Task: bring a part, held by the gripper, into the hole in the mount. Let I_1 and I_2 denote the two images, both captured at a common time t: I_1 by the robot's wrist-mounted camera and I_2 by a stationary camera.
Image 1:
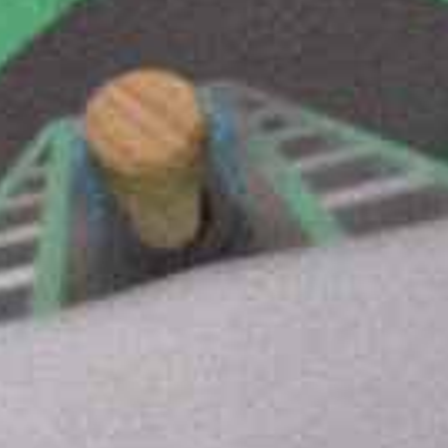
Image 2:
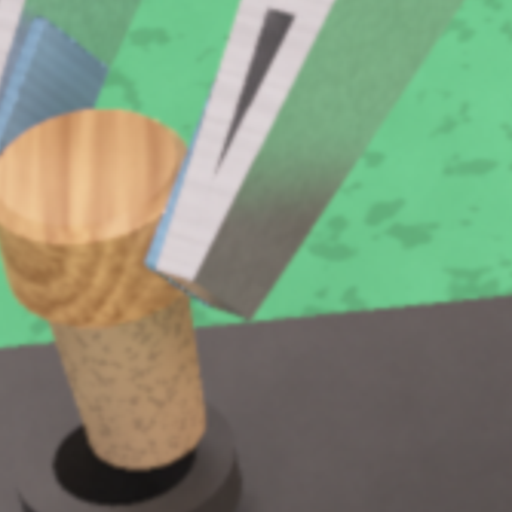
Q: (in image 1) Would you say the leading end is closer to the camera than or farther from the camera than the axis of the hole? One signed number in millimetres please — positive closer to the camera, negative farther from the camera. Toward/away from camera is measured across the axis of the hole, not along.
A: +2.2
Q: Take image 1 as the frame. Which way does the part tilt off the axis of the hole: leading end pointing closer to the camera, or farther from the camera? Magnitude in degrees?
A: closer, 2°
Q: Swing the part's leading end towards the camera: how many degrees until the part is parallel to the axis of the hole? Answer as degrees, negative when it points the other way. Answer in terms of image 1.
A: -2
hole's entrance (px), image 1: (173, 211)
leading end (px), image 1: (167, 218)
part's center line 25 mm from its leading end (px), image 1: (145, 127)
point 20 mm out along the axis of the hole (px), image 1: (158, 146)
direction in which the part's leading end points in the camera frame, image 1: [0.18, 0.60, 0.78]
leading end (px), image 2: (147, 427)
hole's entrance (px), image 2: (124, 457)
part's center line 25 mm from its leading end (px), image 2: (91, 193)
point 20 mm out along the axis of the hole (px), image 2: (86, 270)
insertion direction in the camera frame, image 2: [0.08, 0.65, 0.75]
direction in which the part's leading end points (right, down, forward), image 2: [0.10, 0.63, 0.77]
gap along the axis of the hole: 2.2 mm
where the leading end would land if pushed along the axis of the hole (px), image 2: (151, 446)
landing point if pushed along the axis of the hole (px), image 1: (168, 225)
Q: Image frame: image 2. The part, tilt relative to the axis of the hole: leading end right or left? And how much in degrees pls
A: right, 2°
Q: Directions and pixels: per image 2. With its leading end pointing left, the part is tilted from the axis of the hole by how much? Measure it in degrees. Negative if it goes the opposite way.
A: -2
